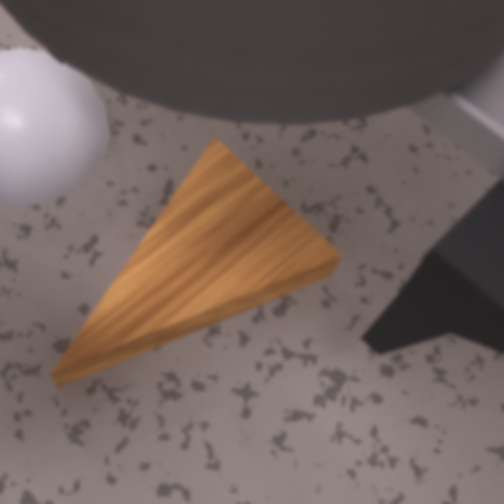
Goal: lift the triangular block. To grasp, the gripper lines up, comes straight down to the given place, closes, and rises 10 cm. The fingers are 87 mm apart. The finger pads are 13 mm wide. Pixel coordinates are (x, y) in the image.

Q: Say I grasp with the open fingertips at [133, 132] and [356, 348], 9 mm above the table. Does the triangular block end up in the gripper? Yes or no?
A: Yes
